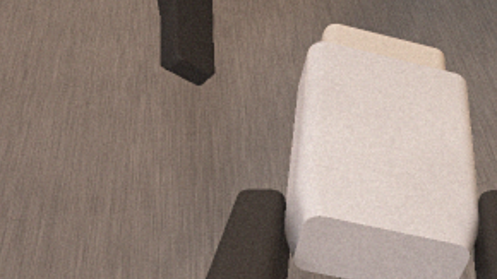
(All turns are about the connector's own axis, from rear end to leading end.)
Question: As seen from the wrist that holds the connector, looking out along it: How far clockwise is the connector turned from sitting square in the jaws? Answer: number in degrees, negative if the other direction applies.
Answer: 15.8
